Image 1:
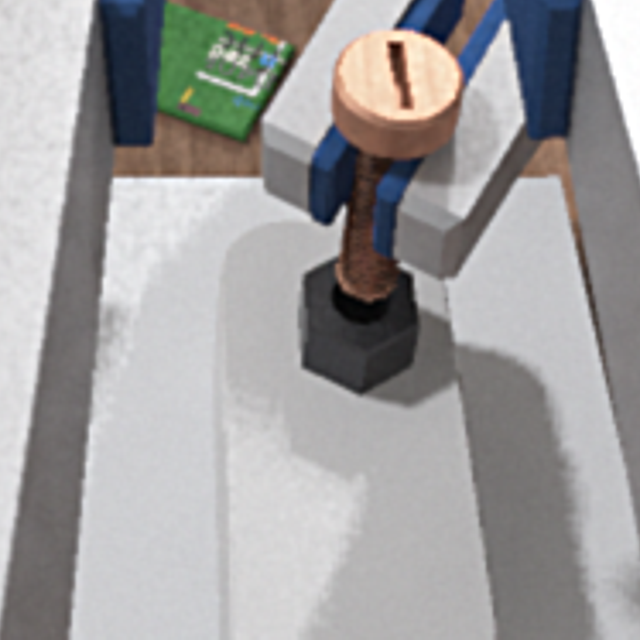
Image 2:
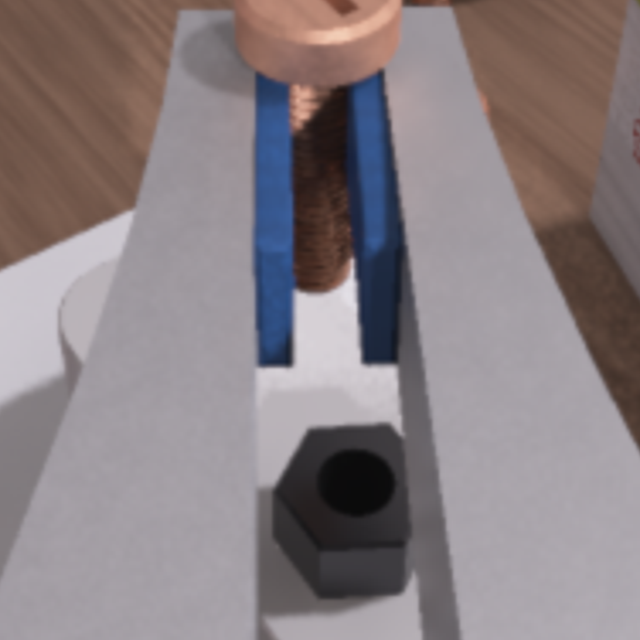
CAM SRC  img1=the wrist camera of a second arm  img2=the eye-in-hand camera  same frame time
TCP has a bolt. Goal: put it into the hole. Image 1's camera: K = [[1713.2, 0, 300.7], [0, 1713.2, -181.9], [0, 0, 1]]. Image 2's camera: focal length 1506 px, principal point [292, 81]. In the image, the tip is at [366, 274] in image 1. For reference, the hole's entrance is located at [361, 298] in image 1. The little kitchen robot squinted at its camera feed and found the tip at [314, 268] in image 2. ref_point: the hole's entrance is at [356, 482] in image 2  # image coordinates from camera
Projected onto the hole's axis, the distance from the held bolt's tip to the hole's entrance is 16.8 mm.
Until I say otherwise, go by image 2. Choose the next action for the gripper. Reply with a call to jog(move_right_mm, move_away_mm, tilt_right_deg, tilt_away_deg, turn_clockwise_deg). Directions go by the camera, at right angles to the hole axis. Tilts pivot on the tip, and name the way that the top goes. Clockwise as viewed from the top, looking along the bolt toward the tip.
jog(3.8, -8.4, 0, 0, 0)
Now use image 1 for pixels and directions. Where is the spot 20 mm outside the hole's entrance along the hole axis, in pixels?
[380, 178]
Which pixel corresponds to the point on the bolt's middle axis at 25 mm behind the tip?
[395, 101]
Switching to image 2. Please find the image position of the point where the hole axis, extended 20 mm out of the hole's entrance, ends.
[362, 326]
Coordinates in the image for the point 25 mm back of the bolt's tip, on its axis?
[317, 23]
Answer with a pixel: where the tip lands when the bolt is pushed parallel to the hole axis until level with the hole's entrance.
[313, 397]
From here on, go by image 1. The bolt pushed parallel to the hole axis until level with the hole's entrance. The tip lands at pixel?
[350, 373]
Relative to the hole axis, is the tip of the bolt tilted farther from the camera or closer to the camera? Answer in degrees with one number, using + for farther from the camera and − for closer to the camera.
0.0
